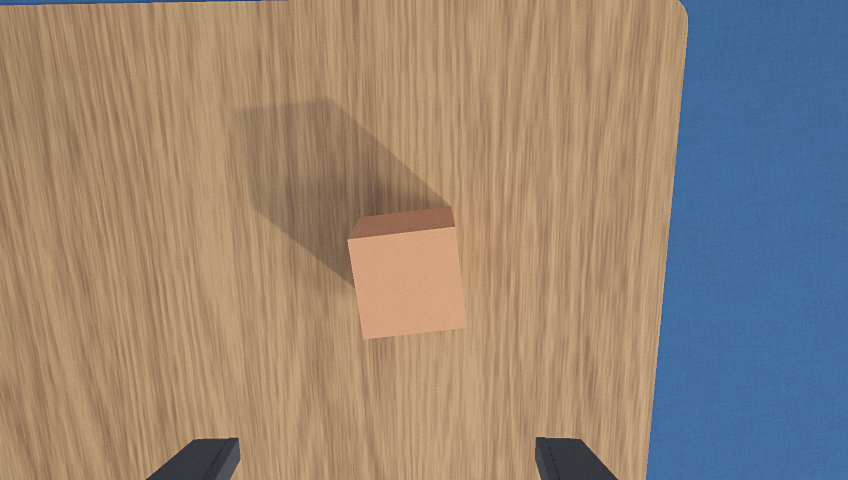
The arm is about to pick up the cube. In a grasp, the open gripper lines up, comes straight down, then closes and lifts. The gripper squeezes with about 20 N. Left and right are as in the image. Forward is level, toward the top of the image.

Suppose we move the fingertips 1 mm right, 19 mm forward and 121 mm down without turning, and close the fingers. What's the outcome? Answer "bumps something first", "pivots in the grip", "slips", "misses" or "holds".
holds

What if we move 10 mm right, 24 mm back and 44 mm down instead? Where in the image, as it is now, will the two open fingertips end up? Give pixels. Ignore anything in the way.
[321, 430] and [535, 430]

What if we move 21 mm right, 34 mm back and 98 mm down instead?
[374, 376] and [538, 376]

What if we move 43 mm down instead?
[286, 362] and [509, 362]

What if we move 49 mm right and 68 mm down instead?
[444, 329] and [640, 329]
